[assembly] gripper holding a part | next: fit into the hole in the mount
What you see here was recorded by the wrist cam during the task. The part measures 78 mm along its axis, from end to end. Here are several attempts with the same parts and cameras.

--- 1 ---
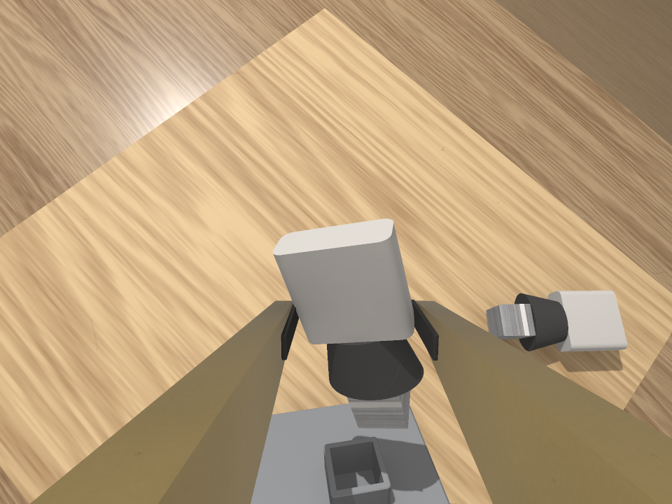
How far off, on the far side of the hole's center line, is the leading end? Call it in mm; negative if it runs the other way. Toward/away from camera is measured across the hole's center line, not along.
2.4

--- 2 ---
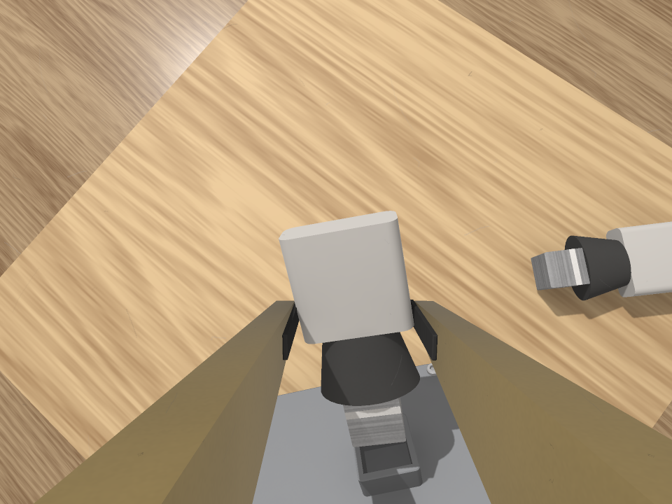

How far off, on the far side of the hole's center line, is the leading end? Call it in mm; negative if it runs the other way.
-4.1

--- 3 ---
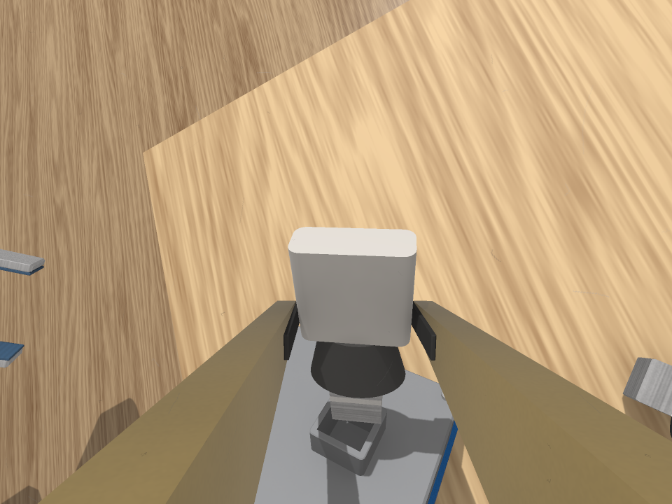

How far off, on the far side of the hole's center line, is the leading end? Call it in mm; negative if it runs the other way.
3.1

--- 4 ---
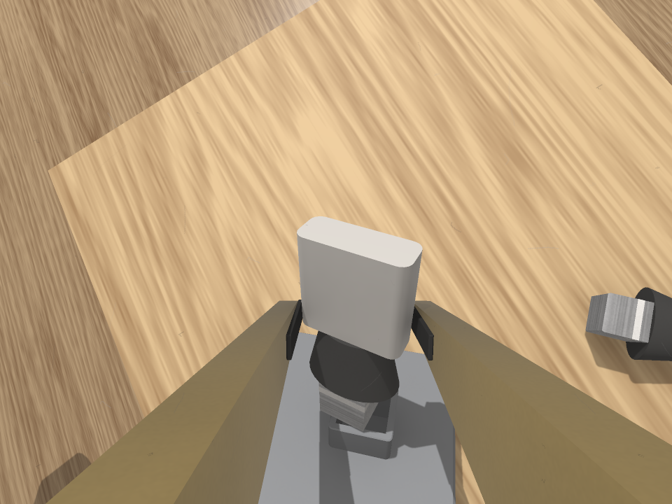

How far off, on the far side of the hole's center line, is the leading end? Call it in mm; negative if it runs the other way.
1.0
